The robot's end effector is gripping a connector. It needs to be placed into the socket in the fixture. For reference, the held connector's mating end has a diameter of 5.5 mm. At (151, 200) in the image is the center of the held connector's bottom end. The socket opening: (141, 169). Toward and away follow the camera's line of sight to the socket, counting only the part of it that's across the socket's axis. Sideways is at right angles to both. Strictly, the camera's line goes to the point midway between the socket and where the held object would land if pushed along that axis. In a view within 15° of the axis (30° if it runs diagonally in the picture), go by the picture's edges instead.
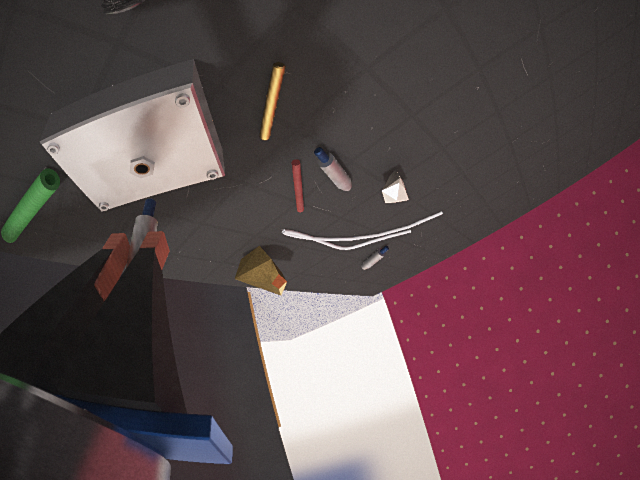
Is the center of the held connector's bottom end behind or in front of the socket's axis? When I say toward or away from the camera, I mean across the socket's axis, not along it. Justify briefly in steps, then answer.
Leading end at (151, 200), socket at (141, 169)
Gap along the axis ≈ 11.0 mm
Pushed straight in, it lands at (151, 182)
Its miss has a component of 13.2 px away from the viewer
Scale that way ≈ 1.39 px/mm
Offset = 13.2 / 1.39 = 9.5 mm
Final answer: Behind
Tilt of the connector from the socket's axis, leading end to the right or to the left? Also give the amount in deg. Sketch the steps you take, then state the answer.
Leading end at (151, 200)
20 mm back along its center line: (143, 238)
If it were straight, that would be at (150, 237)
The difference has a component of 7.4 px to the left
At about 2.2 px/mm, that's 7.4 / 2.2 = 3.4 mm
Its back end leans asin(3.4 / 20) = 10° that way, so its leading end points to the right
Final answer: Right, 10 degrees
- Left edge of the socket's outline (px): (135, 168)
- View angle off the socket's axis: 48 degrees
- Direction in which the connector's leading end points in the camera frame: [-0.08, -0.89, 0.45]
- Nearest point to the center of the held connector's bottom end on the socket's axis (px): (140, 187)
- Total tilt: 11 degrees
